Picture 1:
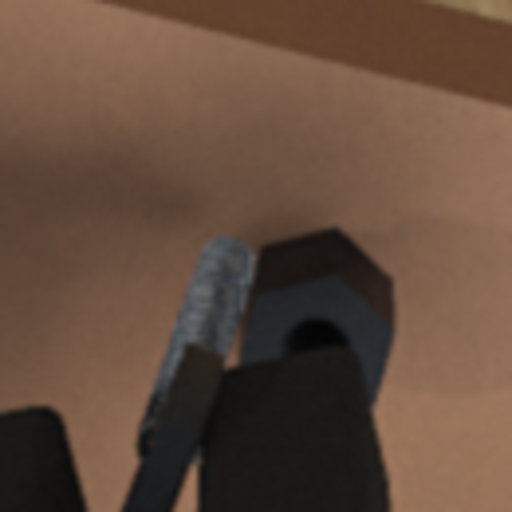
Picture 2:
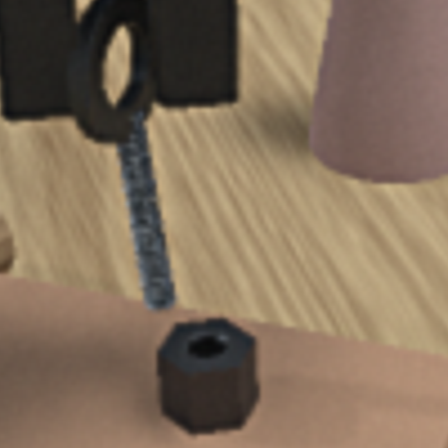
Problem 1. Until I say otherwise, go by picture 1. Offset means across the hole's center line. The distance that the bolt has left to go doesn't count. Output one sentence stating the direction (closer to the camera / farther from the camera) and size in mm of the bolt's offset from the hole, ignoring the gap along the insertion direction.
The bolt is 6.6 mm closer to the camera.
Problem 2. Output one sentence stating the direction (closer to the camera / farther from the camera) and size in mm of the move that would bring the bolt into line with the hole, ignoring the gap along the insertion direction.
Move it 6.6 mm farther from the camera.
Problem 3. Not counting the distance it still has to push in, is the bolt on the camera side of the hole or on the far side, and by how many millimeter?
On the camera side, 6.6 mm.
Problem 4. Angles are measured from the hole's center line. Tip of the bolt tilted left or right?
Right
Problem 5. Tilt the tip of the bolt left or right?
Left
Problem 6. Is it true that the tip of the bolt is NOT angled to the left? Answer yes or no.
yes
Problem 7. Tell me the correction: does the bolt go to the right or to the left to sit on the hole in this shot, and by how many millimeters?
To the right, 6.8 millimeters
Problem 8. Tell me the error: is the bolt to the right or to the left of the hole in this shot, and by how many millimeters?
To the left, 6.8 millimeters
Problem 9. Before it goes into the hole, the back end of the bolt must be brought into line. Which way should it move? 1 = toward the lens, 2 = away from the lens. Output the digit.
1
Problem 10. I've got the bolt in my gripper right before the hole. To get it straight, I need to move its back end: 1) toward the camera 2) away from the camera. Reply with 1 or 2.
1
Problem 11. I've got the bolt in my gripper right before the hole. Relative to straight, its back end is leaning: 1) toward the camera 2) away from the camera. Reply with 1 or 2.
2
